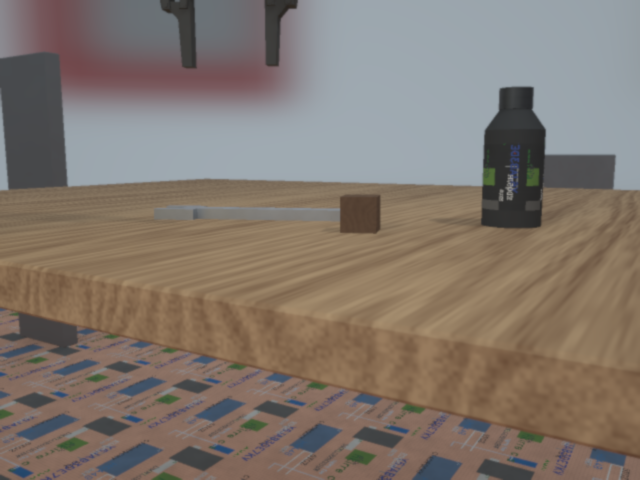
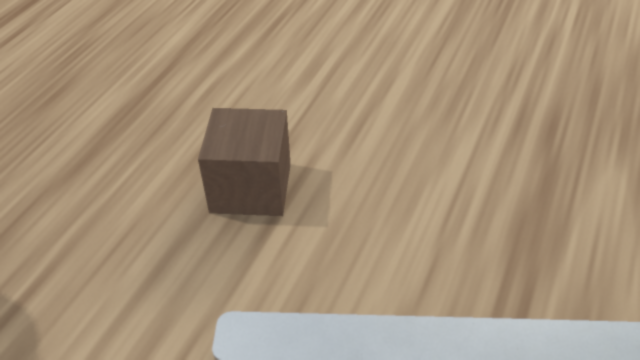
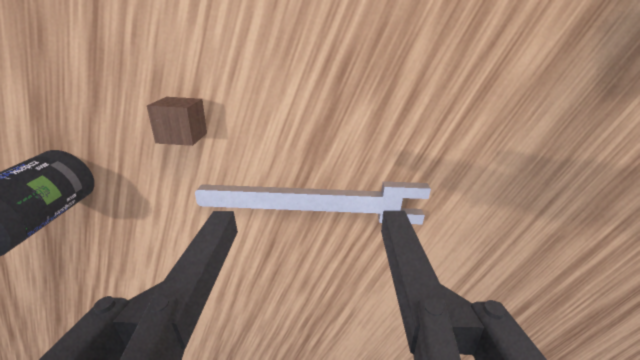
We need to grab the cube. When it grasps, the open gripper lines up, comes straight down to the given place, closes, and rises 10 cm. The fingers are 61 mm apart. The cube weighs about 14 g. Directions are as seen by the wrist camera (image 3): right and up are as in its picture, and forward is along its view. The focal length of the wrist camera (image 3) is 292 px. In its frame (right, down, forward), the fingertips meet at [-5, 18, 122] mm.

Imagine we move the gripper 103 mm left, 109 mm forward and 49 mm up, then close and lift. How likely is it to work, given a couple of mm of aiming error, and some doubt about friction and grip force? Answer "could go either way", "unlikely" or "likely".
likely

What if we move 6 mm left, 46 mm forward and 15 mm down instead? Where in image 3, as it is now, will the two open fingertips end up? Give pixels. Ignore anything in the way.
[248, 236] and [354, 236]

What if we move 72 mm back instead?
[117, 281] and [474, 284]

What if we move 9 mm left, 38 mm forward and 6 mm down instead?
[240, 222] and [350, 221]

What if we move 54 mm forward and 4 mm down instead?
[261, 216] and [362, 216]
